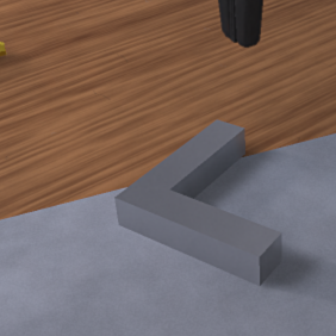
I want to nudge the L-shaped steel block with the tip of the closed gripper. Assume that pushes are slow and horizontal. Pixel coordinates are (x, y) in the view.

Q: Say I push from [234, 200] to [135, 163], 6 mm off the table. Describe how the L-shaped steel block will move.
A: It slides, and turns counterclockwise by about 25° (seen from above).
